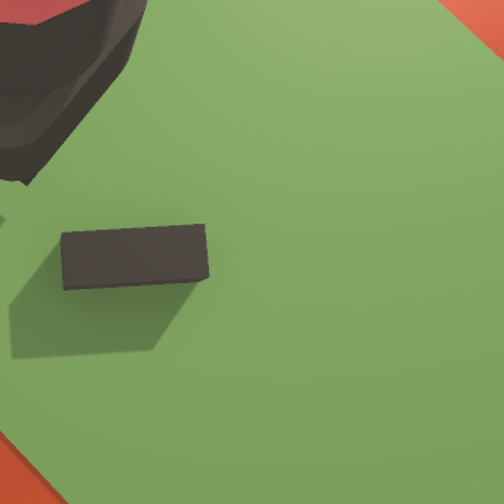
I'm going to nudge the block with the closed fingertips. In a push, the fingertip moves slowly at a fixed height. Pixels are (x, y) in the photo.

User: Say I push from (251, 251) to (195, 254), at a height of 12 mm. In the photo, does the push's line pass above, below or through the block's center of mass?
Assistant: Through it

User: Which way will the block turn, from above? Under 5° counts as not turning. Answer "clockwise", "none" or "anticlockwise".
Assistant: none
